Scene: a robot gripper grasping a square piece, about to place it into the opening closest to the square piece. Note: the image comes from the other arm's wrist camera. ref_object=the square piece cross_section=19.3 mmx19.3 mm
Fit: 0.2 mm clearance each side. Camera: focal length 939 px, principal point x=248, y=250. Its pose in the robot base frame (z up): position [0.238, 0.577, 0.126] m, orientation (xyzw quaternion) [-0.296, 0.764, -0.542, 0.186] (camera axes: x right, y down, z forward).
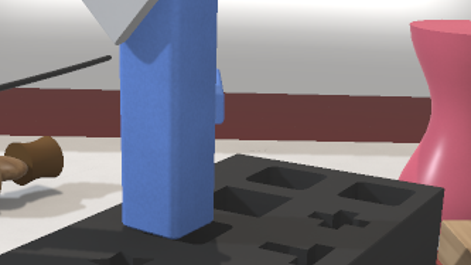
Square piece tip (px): x=168, y=223
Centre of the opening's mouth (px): x=188, y=229
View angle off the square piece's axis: 69 degrees
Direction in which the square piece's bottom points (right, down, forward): [-0.03, 0.92, 0.39]
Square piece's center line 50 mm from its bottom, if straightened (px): x=169, y=39
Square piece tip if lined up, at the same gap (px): x=188, y=226
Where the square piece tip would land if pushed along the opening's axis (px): x=168, y=225
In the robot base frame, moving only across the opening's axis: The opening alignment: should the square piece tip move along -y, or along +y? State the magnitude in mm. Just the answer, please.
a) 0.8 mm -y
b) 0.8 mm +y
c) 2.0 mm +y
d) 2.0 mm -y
d
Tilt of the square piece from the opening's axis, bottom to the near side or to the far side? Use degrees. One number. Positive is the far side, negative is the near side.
3
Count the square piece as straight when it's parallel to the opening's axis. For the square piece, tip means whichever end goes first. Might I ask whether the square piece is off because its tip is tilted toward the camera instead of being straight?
No
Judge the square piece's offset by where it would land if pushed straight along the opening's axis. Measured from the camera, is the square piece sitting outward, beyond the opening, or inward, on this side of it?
Outward
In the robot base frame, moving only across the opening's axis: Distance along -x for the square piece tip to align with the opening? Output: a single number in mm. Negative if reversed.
5.6
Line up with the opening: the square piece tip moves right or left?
Right
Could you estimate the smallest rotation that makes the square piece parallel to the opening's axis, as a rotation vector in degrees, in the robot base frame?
[2, 2, 0]
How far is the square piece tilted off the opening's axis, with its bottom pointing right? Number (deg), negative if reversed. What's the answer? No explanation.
0
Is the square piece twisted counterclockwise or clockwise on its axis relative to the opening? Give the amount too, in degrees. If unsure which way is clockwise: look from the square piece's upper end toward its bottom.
Clockwise, 5 degrees
